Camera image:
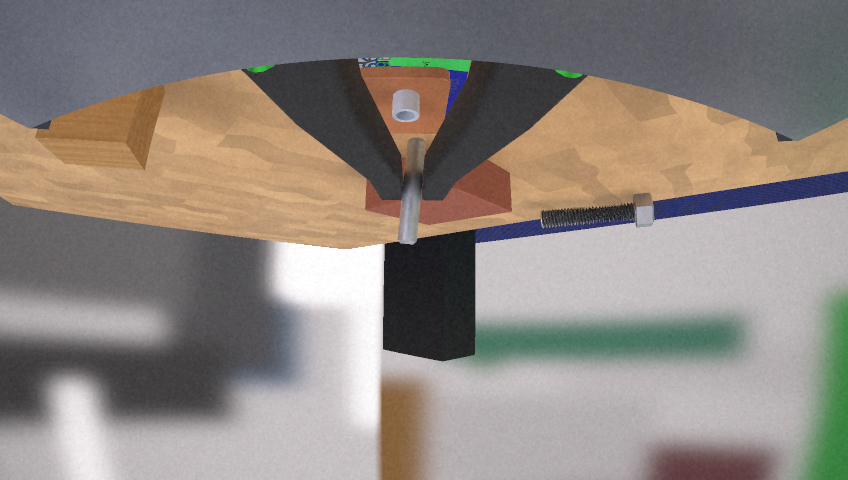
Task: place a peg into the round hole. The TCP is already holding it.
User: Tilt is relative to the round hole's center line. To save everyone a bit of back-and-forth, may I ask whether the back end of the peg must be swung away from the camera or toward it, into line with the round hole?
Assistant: Toward

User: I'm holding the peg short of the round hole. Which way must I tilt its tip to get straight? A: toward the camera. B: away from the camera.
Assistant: B

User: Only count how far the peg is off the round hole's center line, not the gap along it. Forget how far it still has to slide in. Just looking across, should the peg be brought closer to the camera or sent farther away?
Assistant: closer

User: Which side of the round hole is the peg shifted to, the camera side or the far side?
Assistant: The far side, 1.7 mm.

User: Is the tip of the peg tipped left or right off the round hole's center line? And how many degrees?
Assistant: right, 5°

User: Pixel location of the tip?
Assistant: (417, 139)

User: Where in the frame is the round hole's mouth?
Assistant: (405, 115)

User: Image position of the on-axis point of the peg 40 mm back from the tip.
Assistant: (406, 241)

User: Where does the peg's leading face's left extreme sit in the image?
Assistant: (410, 138)

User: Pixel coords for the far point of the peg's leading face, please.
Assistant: (417, 140)

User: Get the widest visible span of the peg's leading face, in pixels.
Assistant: 12 px

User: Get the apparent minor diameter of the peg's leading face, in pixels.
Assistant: 3 px

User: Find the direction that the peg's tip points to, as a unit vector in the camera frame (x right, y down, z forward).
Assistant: [0.10, -1.00, -0.02]

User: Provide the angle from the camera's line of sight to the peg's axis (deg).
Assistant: 74°

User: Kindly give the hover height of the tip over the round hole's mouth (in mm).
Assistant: 9.5 mm

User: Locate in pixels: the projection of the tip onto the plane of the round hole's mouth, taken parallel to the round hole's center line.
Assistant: (417, 118)

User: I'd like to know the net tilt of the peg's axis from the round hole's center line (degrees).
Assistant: 11°
